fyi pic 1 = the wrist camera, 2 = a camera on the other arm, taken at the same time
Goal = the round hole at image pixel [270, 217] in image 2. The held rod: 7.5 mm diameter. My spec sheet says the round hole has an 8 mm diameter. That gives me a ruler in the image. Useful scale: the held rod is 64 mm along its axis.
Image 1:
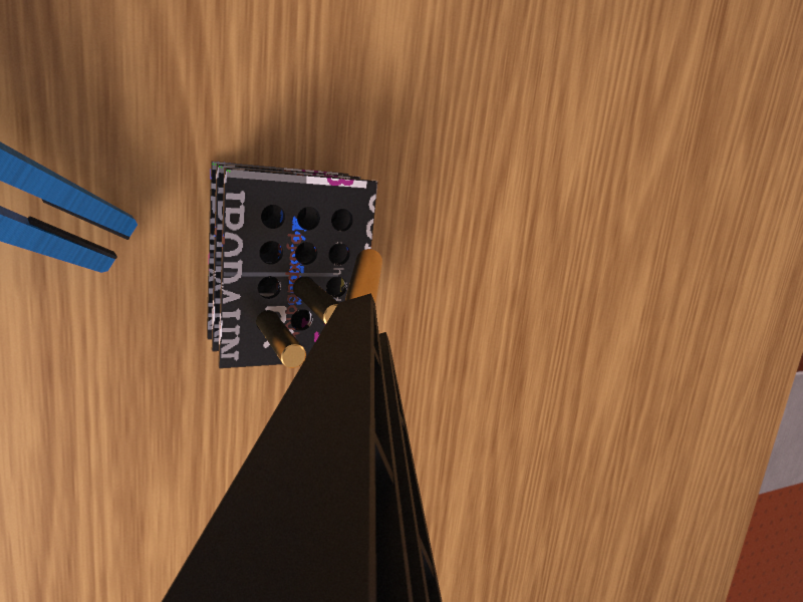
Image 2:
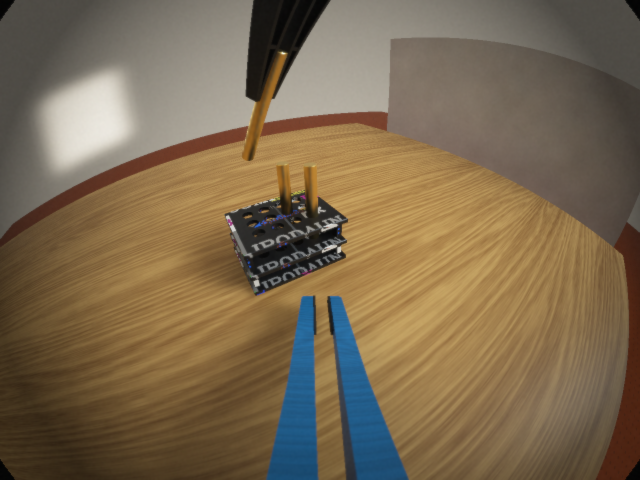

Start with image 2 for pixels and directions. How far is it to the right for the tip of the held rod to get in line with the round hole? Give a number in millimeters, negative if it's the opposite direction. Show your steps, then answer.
Leading end at [247, 157], round hole at [270, 217]
Gap along the axis ≈ 40.5 mm
Pushed straight in, it lands at [257, 216]
Its miss has a component of 12.1 px to the left
Scale that way ≈ 1.53 px/mm
Offset = 12.1 / 1.53 = 7.9 mm
=> 7.9

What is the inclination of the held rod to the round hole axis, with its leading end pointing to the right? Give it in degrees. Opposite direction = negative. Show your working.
Leading end at [247, 157]
50 mm back along its center line: [270, 77]
If it were straight, that would be at [237, 71]
The difference has a component of 31.6 px to the right
At about 2.04 px/mm, that's 31.6 / 2.04 = 15.5 mm
Its tail end leans asin(15.5 / 50) = 18° that way, so its leading end points to the left
=> -18

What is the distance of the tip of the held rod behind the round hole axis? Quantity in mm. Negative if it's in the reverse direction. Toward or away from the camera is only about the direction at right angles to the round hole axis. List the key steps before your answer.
Image 2: leading end at [247, 157], round hole at [270, 217]
Image 1: leading end at [369, 260], round hole at [306, 253]
Let g be the gap along the axis, d the offset away from image 2's camera, and s the offset to the right in image 2
s ≈ -7.9 mm
In image 2 it looks 36.8 mm out along the axis: 0.86 g + 0.52 d + 0.02 s = 36.8
In image 1 it looks 15.5 mm out along the axis: 0.35 g + 0.89 d + 0.31 s = 15.5
Solving: g = 40.4 mm, d = 4.3 mm
=> 4.3

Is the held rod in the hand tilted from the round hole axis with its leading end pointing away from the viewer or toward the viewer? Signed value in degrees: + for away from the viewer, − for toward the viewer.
23
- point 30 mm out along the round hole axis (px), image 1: [334, 274]
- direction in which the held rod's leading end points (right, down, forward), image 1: [0.03, -0.45, 0.89]
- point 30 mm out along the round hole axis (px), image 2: [263, 174]
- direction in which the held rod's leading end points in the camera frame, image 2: [-0.38, 0.54, 0.75]
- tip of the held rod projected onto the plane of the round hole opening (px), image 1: [324, 235]

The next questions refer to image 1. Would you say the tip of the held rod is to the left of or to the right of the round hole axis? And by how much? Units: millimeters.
right, 7.0 mm

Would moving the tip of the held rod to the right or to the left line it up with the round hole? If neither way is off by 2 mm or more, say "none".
left
